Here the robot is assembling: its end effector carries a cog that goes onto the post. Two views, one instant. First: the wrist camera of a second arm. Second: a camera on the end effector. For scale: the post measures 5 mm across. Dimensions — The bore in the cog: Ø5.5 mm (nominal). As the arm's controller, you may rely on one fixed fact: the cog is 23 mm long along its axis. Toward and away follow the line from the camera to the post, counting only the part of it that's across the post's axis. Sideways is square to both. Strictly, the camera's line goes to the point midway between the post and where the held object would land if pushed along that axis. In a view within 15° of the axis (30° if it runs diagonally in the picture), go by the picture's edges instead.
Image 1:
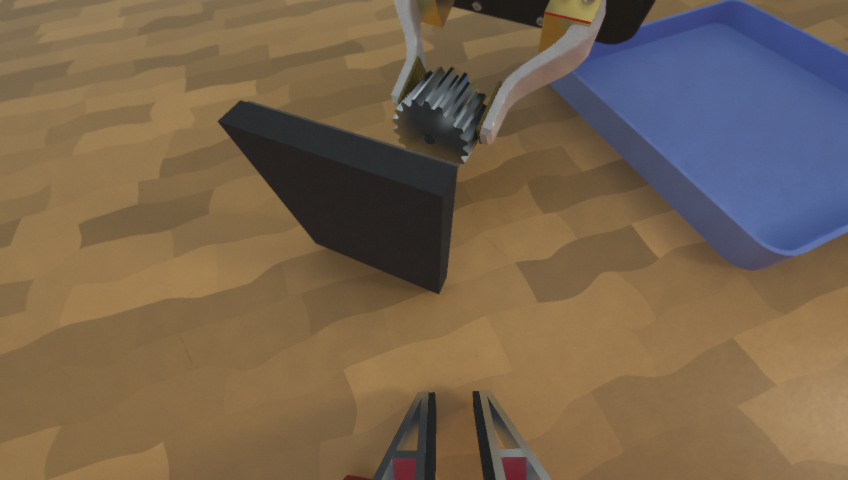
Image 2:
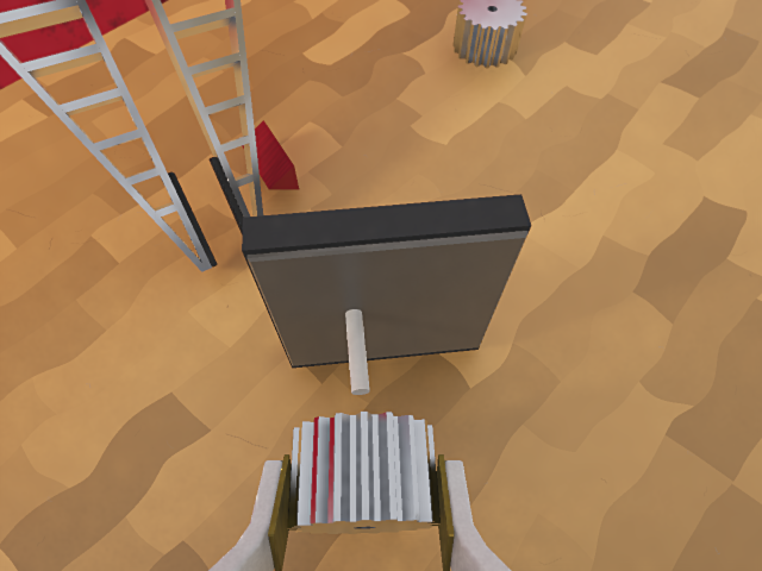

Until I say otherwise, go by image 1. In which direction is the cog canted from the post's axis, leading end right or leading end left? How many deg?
4° left
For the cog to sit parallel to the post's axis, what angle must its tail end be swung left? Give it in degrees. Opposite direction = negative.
4
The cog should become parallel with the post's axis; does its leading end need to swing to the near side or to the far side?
Near side
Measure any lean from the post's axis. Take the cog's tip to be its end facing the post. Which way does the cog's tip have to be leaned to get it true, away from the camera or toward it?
Toward
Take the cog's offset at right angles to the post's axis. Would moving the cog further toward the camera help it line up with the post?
No
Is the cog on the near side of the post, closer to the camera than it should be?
Yes
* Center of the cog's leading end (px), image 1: [429, 139]
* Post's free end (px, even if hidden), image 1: [418, 159]
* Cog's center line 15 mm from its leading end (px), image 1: [444, 117]
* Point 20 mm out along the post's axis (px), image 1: [436, 128]
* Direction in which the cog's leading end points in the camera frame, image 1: [-0.47, 0.79, -0.39]
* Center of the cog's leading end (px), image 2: [363, 431]
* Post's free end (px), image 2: [360, 391]
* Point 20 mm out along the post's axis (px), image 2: [367, 467]
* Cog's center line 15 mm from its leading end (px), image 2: [364, 493]
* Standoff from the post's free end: 11.2 mm
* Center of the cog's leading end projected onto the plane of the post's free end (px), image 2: [359, 390]
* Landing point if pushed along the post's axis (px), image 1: [418, 157]
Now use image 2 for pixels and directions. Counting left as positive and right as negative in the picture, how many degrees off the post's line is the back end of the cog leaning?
4°
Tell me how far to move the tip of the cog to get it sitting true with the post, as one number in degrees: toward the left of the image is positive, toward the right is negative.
4°
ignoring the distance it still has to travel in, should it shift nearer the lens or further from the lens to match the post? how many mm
further from the lens, 1.2 mm
